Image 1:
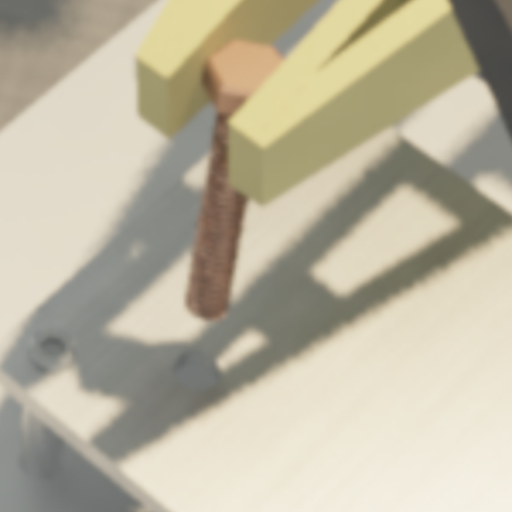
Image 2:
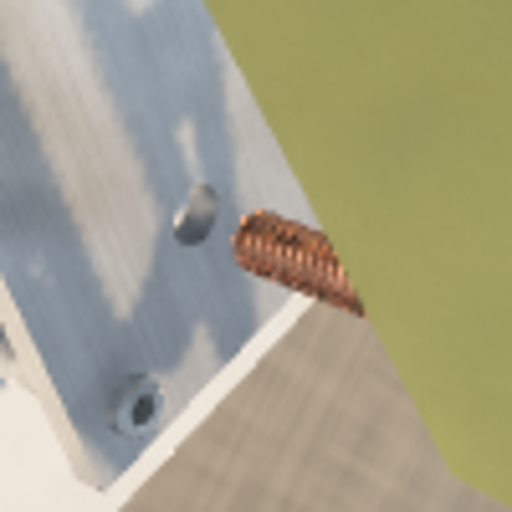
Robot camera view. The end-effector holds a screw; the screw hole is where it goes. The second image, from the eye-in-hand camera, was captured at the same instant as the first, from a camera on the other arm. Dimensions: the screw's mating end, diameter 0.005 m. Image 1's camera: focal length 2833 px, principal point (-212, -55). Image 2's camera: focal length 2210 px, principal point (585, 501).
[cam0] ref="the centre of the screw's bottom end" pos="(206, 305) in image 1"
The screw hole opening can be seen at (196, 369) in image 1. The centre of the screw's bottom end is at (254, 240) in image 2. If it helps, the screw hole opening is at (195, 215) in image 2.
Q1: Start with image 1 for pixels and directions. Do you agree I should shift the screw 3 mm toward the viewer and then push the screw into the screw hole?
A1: Not yet. Swing the screw's tail end 8° toward the viewer, pivoting on its tip. Then make that move, and push it straight in.
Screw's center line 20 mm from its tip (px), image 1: (228, 178)
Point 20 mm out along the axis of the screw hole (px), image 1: (215, 266)
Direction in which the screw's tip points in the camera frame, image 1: [-0.02, 0.75, 0.66]
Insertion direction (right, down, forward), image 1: [0.01, 0.65, 0.76]
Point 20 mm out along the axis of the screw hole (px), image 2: (393, 295)
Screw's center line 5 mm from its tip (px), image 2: (299, 257)
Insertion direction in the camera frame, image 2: [-0.82, -0.36, 0.44]
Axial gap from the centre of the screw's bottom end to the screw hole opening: 8 mm
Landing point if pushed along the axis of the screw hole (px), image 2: (173, 207)
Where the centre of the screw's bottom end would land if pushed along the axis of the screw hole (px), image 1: (198, 347)
